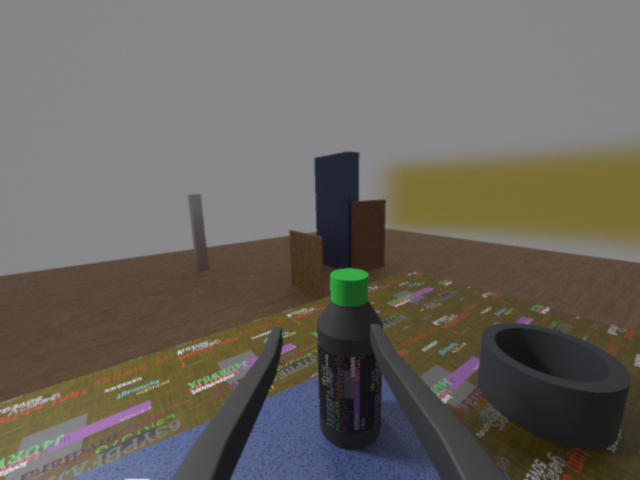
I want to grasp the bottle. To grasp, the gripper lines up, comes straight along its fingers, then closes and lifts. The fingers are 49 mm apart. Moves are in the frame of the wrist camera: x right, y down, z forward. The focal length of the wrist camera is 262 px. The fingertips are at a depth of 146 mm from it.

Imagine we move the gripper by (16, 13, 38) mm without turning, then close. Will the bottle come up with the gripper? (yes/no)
no
